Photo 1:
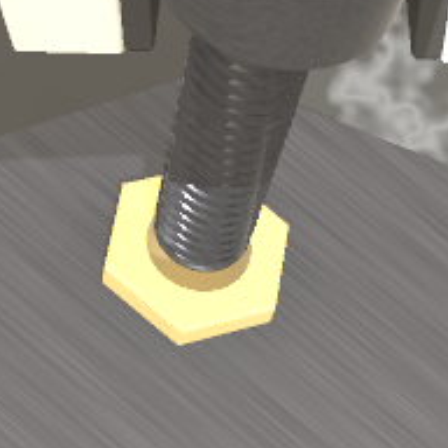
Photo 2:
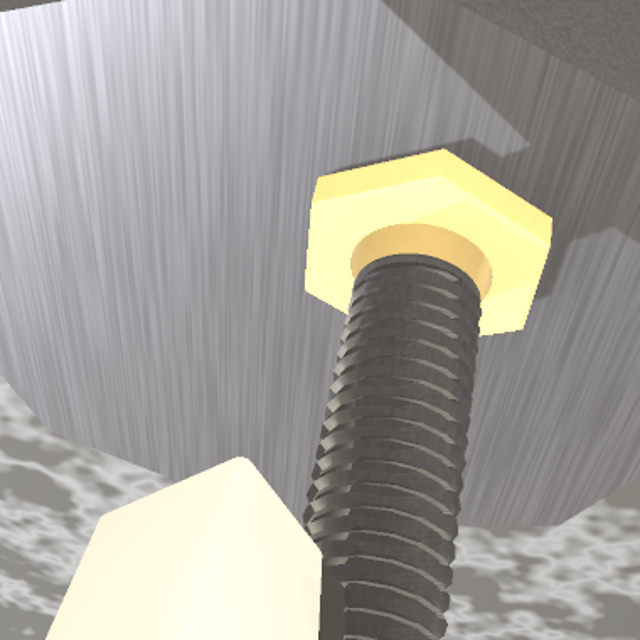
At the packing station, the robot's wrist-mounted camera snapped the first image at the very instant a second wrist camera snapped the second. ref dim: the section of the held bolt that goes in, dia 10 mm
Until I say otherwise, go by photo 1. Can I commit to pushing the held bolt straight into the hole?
Yes. It's lined up and straight, so guide it straight in.
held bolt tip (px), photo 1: [201, 231]
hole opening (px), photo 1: [199, 244]
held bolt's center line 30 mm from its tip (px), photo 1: [260, 16]
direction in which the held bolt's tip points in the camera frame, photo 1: [-0.20, 0.30, 0.93]
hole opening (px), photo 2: [420, 272]
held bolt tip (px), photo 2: [417, 293]
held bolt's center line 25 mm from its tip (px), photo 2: [366, 612]
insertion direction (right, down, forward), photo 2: [0.16, -0.73, 0.66]
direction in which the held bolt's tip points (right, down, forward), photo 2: [0.16, -0.73, 0.66]
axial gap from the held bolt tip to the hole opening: 2.3 mm
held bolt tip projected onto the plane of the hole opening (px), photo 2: [420, 270]
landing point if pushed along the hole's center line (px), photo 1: [198, 243]
